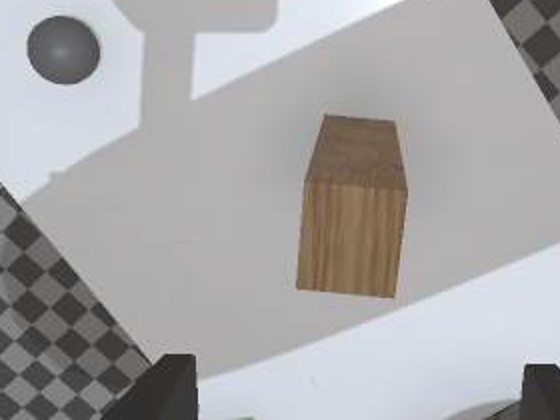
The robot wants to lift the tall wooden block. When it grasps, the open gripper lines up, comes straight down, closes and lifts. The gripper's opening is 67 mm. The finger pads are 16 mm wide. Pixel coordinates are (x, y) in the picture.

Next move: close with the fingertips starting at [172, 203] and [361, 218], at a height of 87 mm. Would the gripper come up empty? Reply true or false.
true
